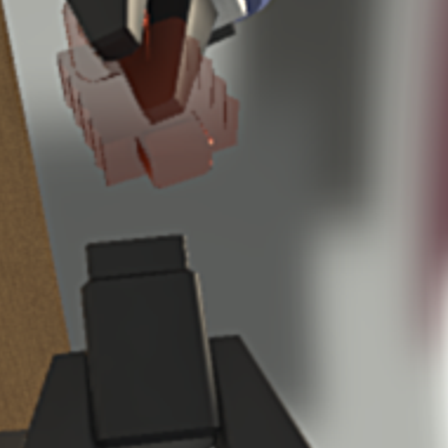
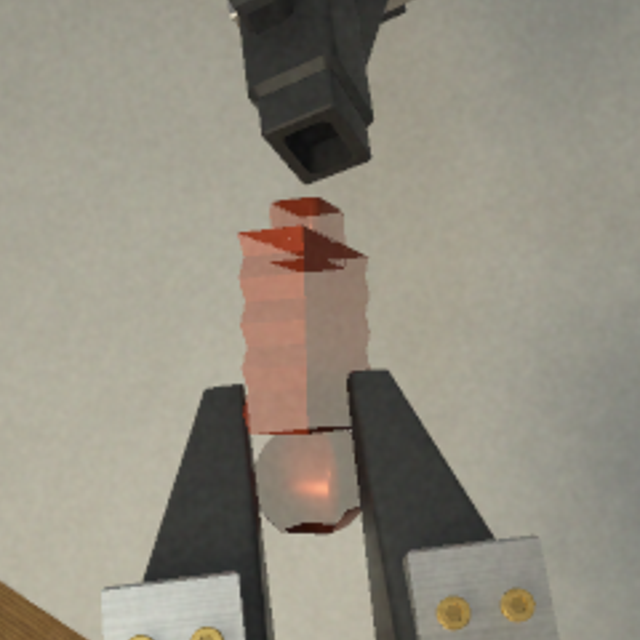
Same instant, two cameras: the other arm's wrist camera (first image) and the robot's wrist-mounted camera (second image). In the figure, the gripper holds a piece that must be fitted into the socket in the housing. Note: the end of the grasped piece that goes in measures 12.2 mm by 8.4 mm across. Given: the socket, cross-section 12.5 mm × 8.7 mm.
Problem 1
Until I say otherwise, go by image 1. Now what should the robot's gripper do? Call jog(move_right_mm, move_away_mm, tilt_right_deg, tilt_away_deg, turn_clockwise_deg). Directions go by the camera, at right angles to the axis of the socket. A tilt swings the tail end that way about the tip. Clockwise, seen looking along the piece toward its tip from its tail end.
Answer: jog(-10.8, -0.2, 16, -12, 0)
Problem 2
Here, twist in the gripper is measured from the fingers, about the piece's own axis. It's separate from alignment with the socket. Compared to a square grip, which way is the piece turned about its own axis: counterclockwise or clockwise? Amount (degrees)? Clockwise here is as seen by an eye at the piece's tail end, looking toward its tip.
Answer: 26° counterclockwise
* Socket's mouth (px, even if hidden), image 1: [136, 256]
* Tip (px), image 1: [183, 165]
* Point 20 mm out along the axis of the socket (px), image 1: [124, 160]
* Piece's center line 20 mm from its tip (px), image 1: [145, 98]
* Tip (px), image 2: [307, 207]
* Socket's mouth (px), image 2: [318, 148]
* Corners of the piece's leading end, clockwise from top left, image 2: [267, 202], [317, 195], [345, 212], [299, 217]
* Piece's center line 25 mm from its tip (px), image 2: [311, 370]
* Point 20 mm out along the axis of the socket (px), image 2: [333, 253]
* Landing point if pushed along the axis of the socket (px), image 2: [294, 111]
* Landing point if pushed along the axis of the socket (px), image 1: [195, 248]
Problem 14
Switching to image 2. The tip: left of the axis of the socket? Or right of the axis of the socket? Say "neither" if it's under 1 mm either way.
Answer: Left
